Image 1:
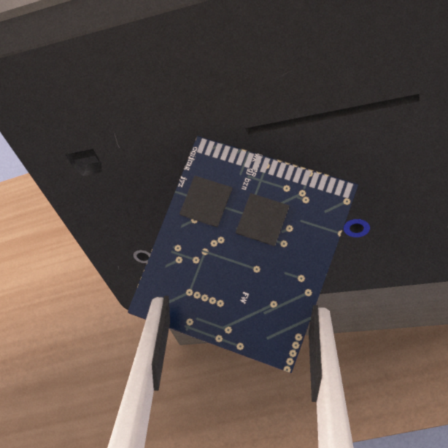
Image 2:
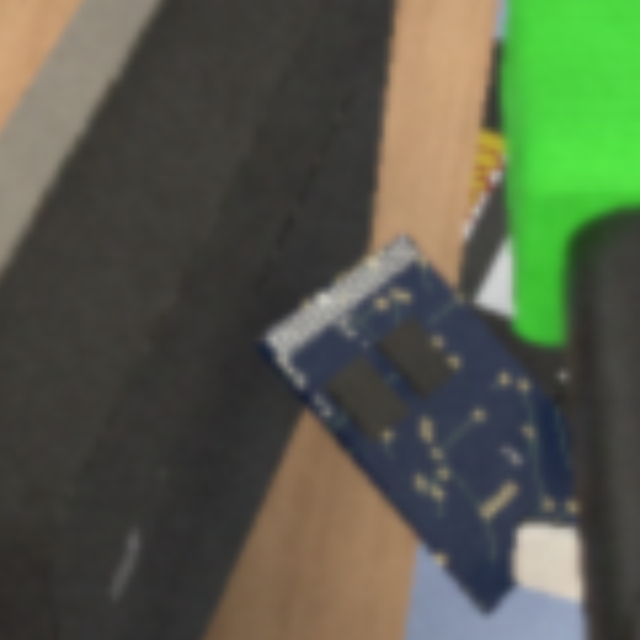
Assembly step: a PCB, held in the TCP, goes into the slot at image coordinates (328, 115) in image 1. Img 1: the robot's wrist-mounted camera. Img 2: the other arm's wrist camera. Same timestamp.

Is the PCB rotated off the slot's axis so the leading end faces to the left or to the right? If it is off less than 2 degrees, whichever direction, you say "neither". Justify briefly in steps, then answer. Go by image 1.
Leading end at (276, 160)
30 mm back along its center line: (231, 278)
If it were straight, that would be at (264, 254)
The difference has a component of 35.2 px to the left
At about 4.6 px/mm, that's 35.2 / 4.6 = 7.7 mm
Its tail end leans asin(7.7 / 30) = 15° that way, so its leading end points to the right
Final answer: Right

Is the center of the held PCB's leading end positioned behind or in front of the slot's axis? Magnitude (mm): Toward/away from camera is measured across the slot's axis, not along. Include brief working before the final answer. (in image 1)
Image 1: leading end at (276, 160), slot at (328, 115)
Image 2: leading end at (332, 285), slot at (308, 183)
Let g be the gap along the axis, d the offset away from image 1's camera, and s the offset to the right in image 1
s ≈ -11.3 mm
In image 1 it looks 10.2 mm out along the axis: 0.59 g + 0.81 d + 0.05 s = 10.2
In image 2 it looks 7.2 mm out along the axis: 0.98 g + 0.11 d + 0.16 s = 7.2
Solving: g = 8.4 mm, d = 7.2 mm
Final answer: Behind, 7.2 mm

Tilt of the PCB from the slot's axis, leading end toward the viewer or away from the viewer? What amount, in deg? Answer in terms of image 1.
Toward, 29 degrees

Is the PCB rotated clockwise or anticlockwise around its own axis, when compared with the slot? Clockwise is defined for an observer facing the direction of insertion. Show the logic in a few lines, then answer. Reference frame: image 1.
Across its leading end, its midline runs from (198, 136) to (357, 184)
Matched to the slot, that would run from (206, 148) to (355, 173)
So it's rolled about 19° clockwise
Final answer: Clockwise
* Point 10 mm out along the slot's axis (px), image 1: (327, 142)
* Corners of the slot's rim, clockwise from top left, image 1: (245, 128), (418, 93), (419, 101), (247, 134)
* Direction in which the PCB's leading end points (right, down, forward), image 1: [0.35, -0.93, 0.14]
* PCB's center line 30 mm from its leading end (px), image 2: (477, 453)
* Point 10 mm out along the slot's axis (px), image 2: (375, 204)
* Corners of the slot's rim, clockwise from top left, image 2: (355, 81), (354, 91), (257, 294), (257, 284)
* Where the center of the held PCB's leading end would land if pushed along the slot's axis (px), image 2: (275, 267)
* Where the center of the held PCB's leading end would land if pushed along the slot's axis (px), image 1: (278, 137)

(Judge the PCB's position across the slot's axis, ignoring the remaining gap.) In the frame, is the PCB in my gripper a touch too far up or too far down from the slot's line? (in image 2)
down

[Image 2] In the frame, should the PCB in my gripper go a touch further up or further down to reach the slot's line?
up
